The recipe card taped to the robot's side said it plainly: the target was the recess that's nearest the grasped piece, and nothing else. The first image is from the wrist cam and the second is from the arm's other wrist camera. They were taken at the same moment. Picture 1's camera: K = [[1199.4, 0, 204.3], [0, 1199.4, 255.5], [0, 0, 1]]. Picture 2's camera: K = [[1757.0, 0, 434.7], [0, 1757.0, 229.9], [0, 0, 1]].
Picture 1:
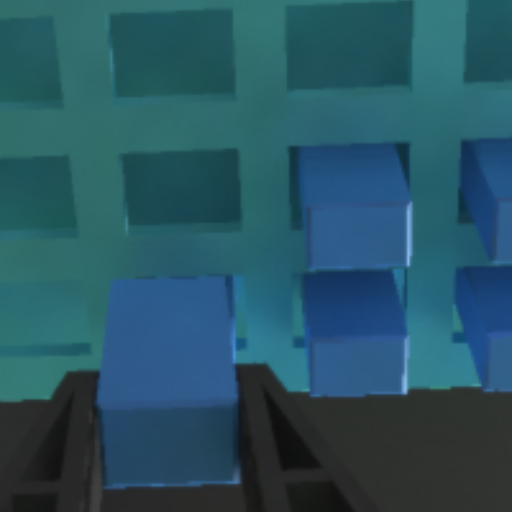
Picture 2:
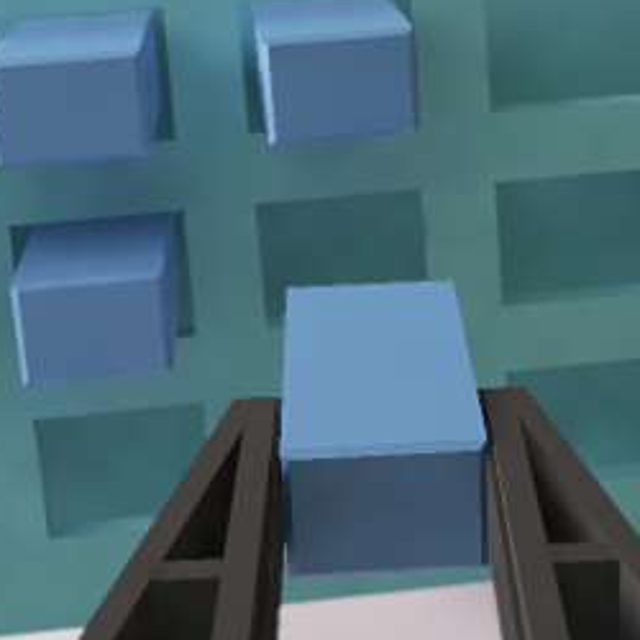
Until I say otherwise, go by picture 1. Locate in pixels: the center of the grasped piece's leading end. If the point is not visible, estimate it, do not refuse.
(169, 312)
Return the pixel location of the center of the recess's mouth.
(181, 193)
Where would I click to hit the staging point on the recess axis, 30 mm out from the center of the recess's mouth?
(171, 274)
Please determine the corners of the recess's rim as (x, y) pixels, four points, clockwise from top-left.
(118, 153), (238, 148), (242, 231), (126, 236)
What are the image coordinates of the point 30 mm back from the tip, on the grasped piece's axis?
(168, 416)
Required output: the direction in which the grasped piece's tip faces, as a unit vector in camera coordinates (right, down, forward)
[-0.03, -0.37, 0.93]
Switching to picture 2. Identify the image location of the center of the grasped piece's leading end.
(371, 336)
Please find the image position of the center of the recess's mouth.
(345, 259)
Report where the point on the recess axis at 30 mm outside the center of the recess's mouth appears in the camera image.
(366, 331)
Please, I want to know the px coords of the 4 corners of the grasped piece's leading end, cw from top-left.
(294, 291), (445, 284), (447, 379), (299, 386)
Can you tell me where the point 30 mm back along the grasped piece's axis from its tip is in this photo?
(383, 473)
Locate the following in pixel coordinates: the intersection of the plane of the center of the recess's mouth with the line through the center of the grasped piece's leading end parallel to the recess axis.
(344, 243)
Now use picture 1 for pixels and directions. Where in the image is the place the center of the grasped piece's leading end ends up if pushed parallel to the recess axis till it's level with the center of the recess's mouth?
(181, 203)
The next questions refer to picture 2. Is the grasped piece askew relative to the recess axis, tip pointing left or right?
right
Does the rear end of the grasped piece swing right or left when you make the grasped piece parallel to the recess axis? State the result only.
right
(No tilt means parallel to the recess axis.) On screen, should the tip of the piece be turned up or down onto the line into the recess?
down
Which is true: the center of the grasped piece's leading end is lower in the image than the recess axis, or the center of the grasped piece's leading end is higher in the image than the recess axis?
higher
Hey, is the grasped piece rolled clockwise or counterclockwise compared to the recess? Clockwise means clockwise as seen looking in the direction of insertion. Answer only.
clockwise
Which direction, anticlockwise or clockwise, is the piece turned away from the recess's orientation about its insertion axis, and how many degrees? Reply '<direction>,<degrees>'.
clockwise,2
